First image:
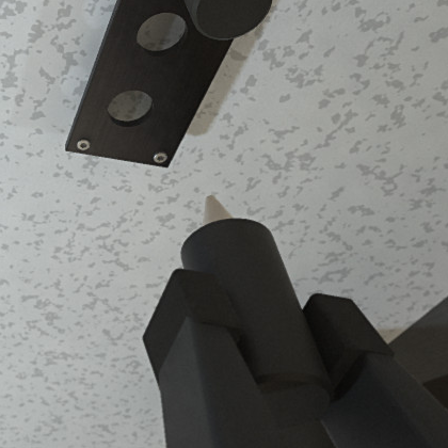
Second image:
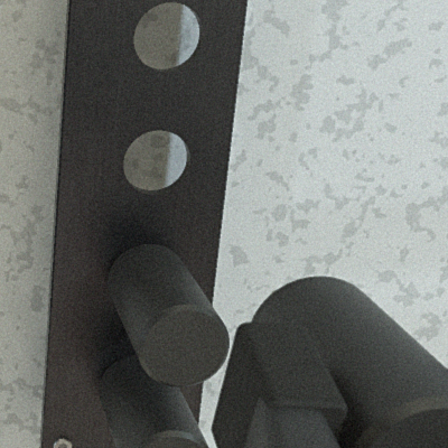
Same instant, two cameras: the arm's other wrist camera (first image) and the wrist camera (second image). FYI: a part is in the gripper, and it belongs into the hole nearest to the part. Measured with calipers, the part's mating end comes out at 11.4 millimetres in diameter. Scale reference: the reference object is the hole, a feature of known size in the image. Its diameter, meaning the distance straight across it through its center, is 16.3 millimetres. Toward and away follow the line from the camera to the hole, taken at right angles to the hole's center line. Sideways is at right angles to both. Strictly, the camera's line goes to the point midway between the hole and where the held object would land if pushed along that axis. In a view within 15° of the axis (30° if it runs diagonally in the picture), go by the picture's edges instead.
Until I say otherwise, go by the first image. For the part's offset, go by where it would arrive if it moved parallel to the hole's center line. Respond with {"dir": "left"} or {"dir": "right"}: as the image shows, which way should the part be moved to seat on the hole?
{"dir": "right"}
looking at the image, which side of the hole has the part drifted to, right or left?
left
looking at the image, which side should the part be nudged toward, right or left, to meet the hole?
right
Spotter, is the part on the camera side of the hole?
Yes
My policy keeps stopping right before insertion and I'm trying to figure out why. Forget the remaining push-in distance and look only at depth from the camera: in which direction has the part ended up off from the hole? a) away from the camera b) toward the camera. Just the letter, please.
b
